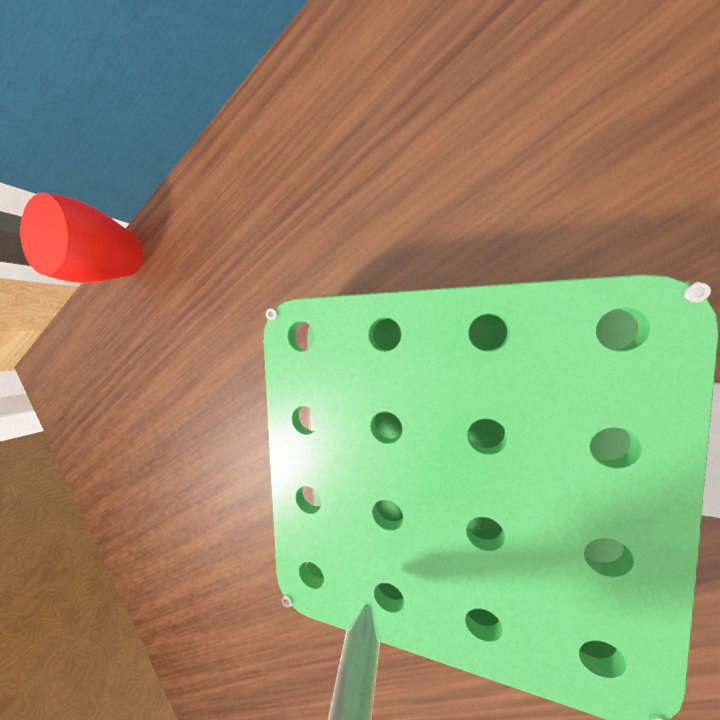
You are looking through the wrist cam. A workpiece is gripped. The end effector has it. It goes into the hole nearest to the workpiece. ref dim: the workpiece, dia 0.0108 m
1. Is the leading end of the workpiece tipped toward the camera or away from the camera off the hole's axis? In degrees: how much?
6° toward

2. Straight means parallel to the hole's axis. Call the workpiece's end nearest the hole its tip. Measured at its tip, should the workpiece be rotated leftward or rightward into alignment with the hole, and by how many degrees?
Rightward, 10°

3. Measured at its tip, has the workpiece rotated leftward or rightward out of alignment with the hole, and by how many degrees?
Leftward, 10°

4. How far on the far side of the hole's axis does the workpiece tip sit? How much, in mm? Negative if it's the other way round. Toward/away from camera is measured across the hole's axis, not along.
-6.4

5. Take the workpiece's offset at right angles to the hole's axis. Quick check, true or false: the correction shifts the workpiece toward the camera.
False

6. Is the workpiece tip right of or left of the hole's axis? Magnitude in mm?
6.1 mm left

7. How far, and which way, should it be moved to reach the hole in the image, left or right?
6.1 mm right
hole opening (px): (388, 597)
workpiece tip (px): (368, 604)
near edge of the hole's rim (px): (392, 585)
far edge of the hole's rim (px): (384, 610)
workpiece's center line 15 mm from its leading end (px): (359, 657)
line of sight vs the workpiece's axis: 55°
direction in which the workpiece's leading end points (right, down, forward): [0.19, -0.24, 0.95]
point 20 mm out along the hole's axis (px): (373, 652)
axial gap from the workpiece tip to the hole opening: 12.2 mm
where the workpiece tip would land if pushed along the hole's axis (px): (377, 575)
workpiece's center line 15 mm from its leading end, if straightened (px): (352, 649)
